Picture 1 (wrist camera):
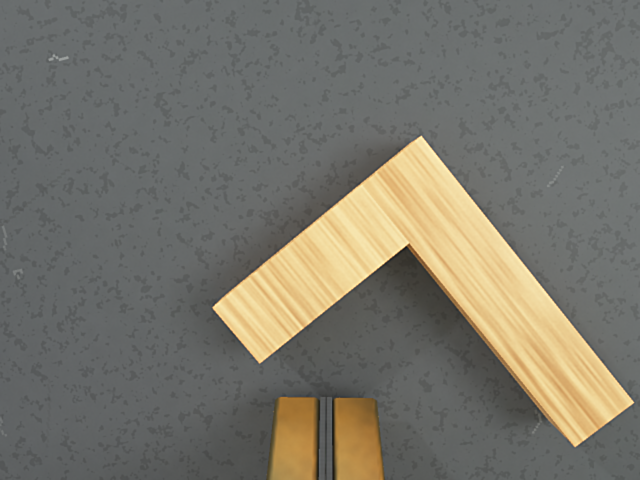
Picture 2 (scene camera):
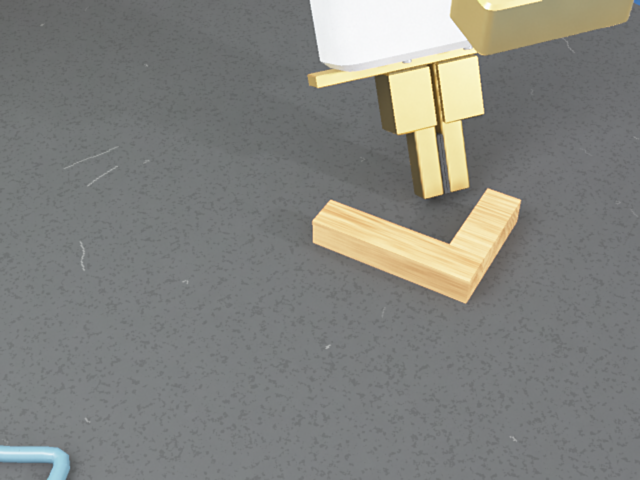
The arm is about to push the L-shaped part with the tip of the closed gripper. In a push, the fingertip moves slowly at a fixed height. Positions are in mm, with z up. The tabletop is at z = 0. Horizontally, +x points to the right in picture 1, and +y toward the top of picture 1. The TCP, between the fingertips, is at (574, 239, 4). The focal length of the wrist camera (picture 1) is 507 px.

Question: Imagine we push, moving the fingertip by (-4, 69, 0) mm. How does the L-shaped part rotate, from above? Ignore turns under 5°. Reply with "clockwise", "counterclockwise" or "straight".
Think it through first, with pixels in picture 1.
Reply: The push goes from (325, 413) to (312, 165).
In picture 1, it goes mostly up.
The center of mass is at (425, 283).
The push's line passes left of the center of mass.
Pushing up, left of the center of mass, turns it clockwise.
Answer: clockwise
